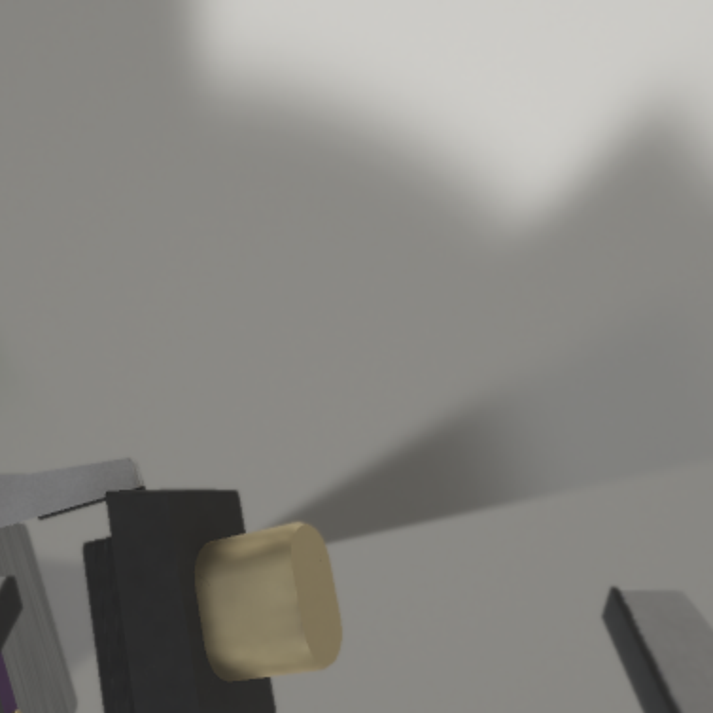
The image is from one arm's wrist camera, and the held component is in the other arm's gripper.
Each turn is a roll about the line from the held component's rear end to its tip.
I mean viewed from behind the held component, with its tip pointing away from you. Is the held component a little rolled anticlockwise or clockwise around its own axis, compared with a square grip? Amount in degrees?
Anticlockwise, 10.2 deg

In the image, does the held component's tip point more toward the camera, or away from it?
Toward
